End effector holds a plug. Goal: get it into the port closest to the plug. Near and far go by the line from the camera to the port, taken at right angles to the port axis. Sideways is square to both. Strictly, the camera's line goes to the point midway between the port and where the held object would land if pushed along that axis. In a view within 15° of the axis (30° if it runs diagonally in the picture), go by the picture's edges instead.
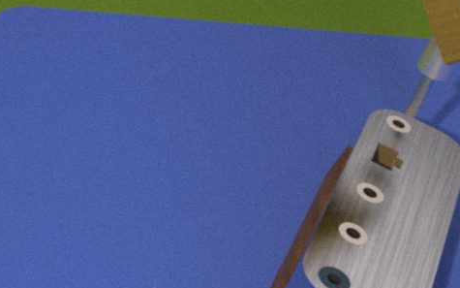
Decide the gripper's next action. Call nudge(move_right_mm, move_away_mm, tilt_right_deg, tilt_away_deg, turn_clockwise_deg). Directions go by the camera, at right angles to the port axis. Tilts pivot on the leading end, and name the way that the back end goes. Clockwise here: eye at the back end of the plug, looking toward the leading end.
nudge(-1.5, -1.3, 0, 2, 0)
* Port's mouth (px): (398, 124)
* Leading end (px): (409, 114)
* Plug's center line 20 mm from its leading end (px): (436, 64)
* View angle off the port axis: 61 deg
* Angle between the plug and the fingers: 37 deg
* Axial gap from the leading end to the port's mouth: 4.0 mm
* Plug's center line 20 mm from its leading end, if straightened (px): (437, 64)
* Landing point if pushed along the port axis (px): (403, 124)
